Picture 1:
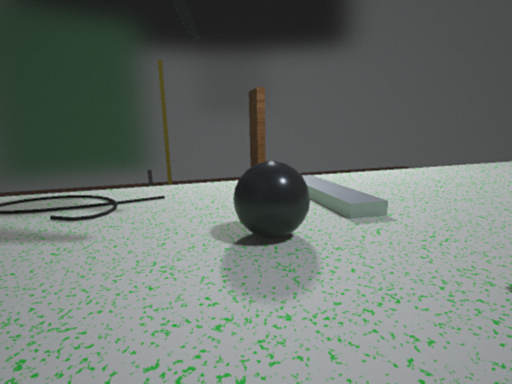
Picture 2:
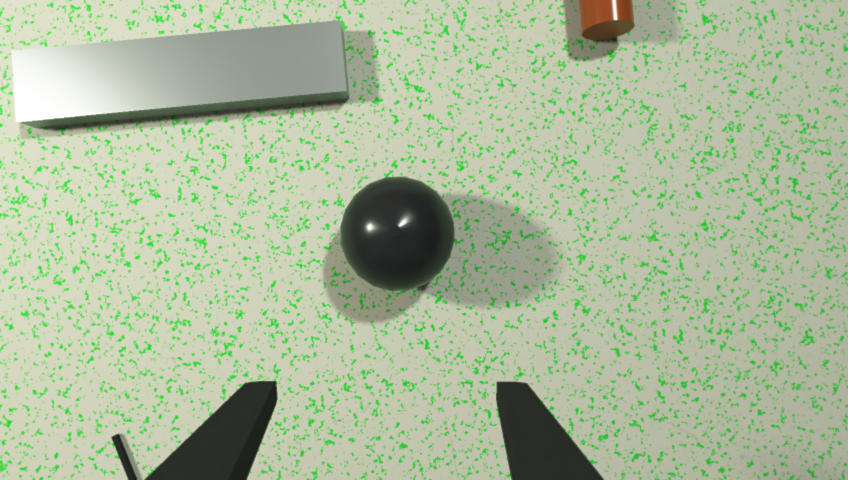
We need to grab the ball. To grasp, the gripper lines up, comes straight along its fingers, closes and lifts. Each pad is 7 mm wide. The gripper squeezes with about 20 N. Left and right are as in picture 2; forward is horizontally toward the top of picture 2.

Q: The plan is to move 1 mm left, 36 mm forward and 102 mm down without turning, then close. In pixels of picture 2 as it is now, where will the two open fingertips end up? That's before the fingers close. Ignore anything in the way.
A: (332, 261) and (466, 262)

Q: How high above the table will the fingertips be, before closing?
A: 38 mm

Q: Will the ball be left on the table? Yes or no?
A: Yes

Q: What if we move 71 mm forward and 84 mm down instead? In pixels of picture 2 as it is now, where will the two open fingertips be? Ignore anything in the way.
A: (327, 178) and (470, 178)

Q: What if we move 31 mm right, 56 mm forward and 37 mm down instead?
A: (395, 201) and (572, 201)

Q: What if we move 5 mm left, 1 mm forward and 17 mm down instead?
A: (273, 375) and (472, 375)

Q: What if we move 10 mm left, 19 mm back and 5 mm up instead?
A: (233, 463) and (460, 463)

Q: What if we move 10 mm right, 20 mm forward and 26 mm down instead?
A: (328, 308) and (516, 308)

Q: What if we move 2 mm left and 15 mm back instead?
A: (269, 444) and (489, 444)

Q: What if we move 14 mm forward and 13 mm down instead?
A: (288, 334) and (490, 334)

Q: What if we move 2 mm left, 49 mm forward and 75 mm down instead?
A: (319, 230) and (468, 230)
